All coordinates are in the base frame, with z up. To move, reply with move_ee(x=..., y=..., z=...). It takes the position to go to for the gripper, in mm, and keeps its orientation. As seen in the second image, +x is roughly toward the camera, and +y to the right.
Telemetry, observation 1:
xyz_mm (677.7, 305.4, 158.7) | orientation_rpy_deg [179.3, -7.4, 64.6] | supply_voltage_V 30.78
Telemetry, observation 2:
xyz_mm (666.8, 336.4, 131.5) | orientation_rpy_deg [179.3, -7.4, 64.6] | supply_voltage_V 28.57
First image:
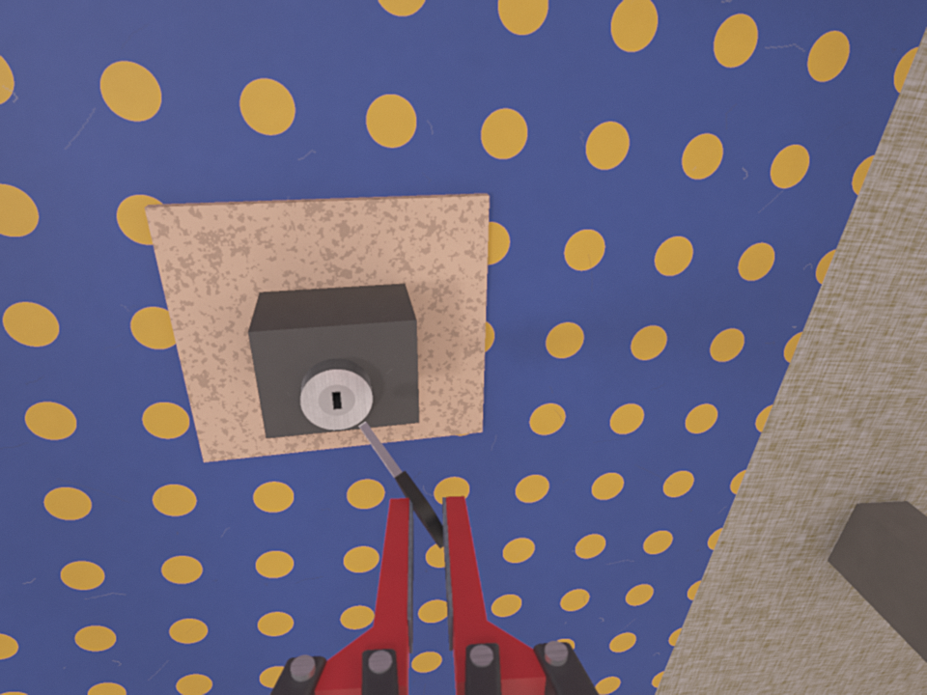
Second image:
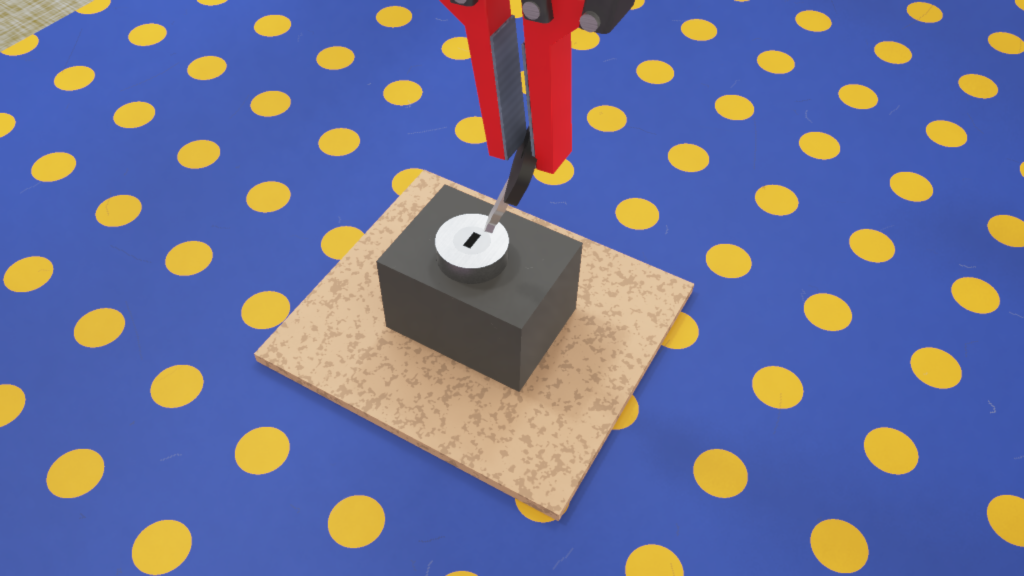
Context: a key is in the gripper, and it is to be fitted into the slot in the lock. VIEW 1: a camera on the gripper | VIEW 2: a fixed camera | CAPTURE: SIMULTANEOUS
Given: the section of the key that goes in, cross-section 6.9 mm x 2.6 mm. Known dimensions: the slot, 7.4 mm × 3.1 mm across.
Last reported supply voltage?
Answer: 28.57 V
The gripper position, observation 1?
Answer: (677.7, 305.4, 158.7)
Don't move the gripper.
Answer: move_ee(x=666.8, y=336.4, z=131.5)
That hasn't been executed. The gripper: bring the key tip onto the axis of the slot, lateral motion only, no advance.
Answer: move_ee(x=660.3, y=330.2, z=131.5)
